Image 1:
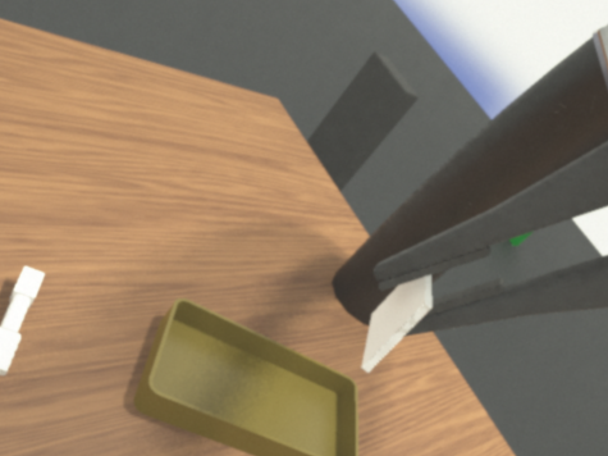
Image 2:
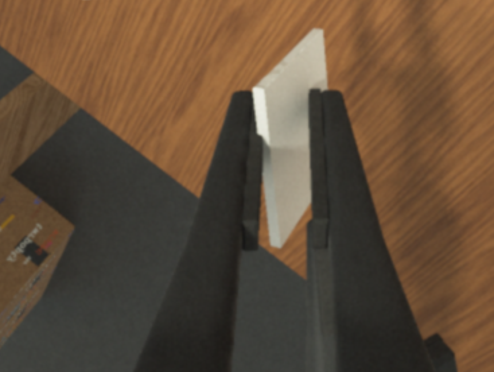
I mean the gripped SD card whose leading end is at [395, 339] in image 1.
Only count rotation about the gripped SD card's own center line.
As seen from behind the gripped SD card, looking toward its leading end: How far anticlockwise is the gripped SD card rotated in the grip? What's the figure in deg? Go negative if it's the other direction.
-27
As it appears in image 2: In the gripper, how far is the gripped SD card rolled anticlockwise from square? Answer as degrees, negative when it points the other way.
-27
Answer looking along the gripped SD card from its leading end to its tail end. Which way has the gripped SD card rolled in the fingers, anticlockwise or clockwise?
Anticlockwise
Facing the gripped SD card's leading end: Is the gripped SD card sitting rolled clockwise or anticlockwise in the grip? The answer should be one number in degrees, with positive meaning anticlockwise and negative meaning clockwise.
27
